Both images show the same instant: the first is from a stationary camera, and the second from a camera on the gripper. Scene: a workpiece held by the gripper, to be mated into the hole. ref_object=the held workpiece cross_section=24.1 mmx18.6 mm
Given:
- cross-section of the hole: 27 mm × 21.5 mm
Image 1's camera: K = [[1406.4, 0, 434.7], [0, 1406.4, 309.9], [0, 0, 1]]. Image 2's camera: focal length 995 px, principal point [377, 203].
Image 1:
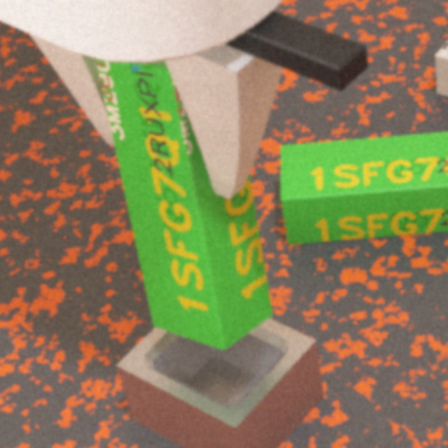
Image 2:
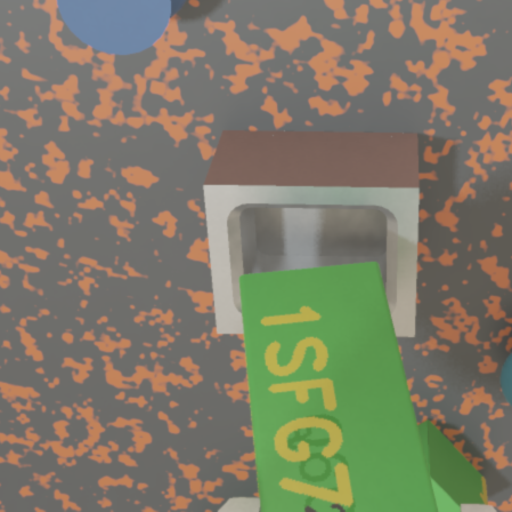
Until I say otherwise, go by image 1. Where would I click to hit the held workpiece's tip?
[213, 320]
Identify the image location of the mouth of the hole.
[216, 352]
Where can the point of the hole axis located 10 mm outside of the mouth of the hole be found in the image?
[210, 326]
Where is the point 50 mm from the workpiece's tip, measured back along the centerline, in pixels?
[177, 134]
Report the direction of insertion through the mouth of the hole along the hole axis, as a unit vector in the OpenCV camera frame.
[0.04, 0.68, 0.73]
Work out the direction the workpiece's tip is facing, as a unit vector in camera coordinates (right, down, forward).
[0.08, 0.86, 0.51]
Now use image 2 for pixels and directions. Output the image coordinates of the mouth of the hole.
[313, 264]
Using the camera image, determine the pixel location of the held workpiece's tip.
[310, 304]
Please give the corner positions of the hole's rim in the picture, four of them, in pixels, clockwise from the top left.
[237, 212], [387, 215], [385, 312], [244, 310]
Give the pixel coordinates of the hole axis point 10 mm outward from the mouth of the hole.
[309, 295]
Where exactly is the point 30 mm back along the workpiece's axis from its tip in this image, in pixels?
[333, 447]
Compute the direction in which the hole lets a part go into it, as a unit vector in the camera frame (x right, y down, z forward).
[0.02, -0.50, 0.87]
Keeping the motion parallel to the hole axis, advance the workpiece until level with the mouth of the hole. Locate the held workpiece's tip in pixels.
[314, 271]
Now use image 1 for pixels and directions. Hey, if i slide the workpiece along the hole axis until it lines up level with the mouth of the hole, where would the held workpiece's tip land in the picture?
[219, 348]
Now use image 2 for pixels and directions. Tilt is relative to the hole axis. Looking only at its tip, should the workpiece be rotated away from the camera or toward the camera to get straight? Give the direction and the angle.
Away from the camera, 11°
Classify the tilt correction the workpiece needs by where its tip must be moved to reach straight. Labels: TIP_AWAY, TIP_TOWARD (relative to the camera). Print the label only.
TIP_AWAY
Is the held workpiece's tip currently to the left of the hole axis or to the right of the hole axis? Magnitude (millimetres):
Right, 0.3 mm
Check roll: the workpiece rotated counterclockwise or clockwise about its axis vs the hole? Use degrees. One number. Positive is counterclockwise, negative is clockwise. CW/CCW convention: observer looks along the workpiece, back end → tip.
-1
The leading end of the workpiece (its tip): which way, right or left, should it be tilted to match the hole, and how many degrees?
Right, 13°
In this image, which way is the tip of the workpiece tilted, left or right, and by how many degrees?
Left, 13 degrees
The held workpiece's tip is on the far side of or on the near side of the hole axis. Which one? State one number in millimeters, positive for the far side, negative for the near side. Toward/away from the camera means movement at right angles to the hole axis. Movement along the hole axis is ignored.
1.5
